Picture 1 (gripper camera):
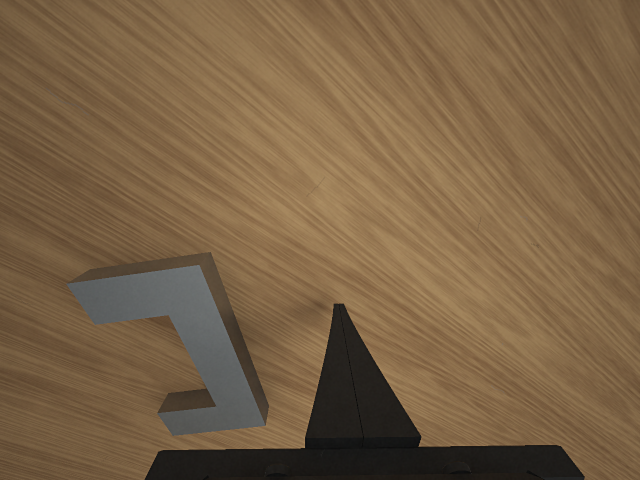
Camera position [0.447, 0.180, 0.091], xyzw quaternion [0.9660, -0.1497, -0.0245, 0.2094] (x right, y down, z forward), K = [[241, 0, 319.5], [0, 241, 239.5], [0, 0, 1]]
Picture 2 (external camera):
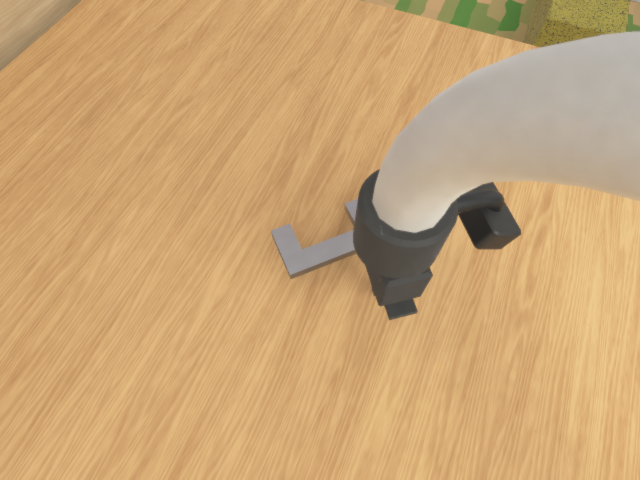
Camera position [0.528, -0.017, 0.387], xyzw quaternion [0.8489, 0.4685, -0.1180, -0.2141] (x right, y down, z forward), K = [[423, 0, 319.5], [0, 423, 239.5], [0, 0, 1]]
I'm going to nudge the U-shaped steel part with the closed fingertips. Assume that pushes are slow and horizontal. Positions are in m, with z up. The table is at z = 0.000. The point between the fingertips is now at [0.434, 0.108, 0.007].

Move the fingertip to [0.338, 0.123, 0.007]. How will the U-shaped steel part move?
It slides, and turns counterclockwise by about 40° (seen from above).

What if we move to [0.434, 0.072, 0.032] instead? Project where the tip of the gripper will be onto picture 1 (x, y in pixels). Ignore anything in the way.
[367, 419]

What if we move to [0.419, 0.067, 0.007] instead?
[332, 377]
